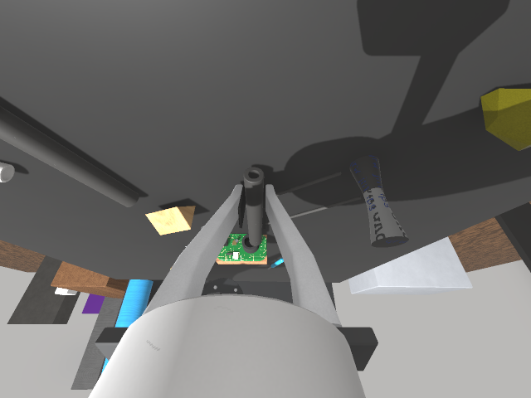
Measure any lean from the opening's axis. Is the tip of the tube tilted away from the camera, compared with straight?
No
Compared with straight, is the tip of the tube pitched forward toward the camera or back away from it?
The tip is pitched forward toward the camera.
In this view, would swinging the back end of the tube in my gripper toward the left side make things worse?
No
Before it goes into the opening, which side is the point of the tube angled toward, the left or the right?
It's angled toward the left.
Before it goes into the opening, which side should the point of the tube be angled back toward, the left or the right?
It should be angled back toward the right.
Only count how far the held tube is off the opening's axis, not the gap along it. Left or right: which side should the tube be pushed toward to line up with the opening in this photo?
left
